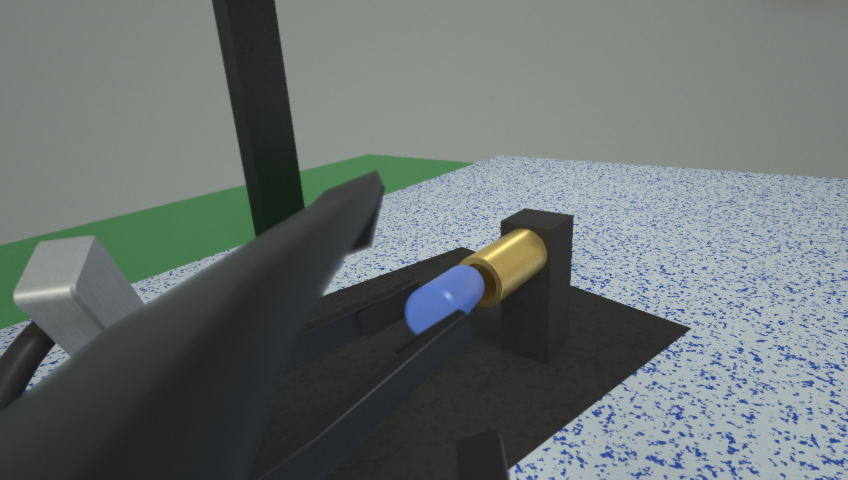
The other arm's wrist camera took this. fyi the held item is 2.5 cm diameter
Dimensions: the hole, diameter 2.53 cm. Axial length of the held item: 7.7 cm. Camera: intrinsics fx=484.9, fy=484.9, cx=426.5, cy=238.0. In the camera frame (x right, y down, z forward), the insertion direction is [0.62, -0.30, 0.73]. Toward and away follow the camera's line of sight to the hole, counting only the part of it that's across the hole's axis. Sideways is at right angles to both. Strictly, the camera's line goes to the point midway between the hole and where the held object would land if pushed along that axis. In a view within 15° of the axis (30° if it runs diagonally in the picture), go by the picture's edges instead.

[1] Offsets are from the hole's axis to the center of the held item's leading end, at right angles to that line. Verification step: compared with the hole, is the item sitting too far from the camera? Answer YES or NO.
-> NO

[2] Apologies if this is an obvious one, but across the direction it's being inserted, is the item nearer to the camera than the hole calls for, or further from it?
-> nearer

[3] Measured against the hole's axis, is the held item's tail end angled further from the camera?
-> No

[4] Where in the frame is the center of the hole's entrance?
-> [478, 282]

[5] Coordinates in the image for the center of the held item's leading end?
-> [463, 285]

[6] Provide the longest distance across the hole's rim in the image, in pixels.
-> 41 px

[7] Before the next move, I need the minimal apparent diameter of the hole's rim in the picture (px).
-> 31 px

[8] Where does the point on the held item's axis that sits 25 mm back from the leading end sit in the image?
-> [455, 293]

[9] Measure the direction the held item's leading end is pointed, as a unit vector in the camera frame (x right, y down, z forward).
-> [0.26, -0.08, 0.96]

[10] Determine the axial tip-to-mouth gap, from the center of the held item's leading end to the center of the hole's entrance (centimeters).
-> 1.6 cm

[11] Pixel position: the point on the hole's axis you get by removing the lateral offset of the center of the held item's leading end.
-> [464, 292]

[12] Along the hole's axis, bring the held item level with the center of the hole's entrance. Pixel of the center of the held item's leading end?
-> [478, 275]
